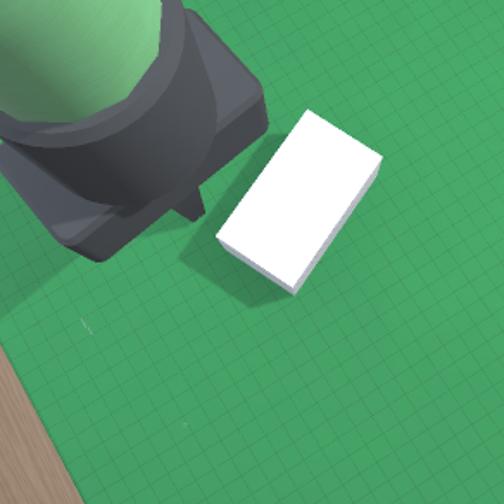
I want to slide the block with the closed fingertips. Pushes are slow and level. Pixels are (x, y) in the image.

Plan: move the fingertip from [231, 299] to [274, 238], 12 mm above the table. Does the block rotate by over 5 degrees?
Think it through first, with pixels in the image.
In the image, it goes mostly up.
The center of mass is at [300, 204].
The push's line passes through the center of mass.
Pushing up, through the center of mass, slides it with almost no turn.
Answer: No
